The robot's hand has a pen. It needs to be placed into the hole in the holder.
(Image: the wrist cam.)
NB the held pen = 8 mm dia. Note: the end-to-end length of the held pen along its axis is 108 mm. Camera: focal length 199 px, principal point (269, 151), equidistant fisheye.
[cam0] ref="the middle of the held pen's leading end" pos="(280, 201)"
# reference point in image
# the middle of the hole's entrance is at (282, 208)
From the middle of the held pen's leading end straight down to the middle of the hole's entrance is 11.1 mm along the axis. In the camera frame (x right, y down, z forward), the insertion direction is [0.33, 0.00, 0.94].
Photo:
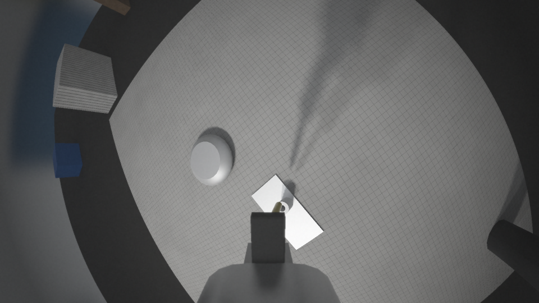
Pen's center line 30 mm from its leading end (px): (276, 209)
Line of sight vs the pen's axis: 18°
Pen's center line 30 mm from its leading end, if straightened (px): (272, 208)
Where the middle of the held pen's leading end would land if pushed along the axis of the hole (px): (282, 199)
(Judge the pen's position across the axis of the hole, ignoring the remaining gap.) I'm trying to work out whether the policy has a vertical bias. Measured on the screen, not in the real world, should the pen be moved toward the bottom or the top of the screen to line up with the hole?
Bottom
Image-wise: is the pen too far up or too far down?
Too far up
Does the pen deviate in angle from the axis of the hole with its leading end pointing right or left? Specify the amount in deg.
Left, 10°
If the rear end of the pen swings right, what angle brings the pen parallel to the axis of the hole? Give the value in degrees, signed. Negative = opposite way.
-10
